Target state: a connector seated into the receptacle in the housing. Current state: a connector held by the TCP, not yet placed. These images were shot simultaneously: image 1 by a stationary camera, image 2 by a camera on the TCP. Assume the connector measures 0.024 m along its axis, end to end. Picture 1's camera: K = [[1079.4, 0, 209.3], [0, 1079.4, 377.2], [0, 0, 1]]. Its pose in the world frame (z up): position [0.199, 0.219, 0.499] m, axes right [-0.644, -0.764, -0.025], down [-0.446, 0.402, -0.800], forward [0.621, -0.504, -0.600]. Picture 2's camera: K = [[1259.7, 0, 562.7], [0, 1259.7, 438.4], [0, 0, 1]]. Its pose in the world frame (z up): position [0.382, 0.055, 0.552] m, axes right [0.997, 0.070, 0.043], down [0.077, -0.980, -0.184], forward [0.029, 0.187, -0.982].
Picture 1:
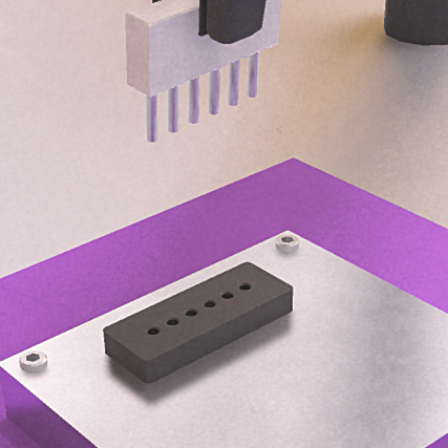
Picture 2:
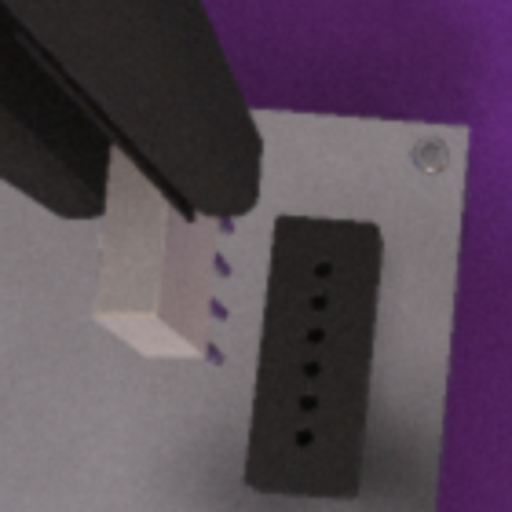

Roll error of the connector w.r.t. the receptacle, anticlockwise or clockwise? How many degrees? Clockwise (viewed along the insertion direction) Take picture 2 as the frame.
Anticlockwise, 3°
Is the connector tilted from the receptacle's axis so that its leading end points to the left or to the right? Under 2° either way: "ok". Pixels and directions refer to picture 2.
Right
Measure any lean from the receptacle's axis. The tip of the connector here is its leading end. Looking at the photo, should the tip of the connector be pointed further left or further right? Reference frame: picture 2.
It should be pointed further left.
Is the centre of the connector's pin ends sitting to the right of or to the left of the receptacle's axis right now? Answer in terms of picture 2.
Left
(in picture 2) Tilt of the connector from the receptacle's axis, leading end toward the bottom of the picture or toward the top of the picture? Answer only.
Down
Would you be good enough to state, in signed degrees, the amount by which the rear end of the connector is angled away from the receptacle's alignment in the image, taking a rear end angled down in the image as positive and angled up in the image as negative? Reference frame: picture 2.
-2°
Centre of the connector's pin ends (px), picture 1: [203, 116]
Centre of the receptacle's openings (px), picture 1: [200, 308]
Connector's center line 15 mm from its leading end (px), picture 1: [205, 40]
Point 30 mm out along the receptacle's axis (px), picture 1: [195, 180]
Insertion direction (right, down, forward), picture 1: [0.02, 0.80, 0.60]
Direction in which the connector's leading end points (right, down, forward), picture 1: [-0.03, 0.73, 0.68]
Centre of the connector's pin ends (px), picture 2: [224, 249]
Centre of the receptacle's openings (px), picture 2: [313, 351]
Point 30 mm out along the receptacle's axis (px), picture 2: [275, 289]
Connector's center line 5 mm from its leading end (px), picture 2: [209, 231]
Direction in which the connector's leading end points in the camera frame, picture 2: [0.07, 0.22, 0.97]
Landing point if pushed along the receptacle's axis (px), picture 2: [291, 349]
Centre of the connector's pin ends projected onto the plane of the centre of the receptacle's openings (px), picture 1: [209, 313]
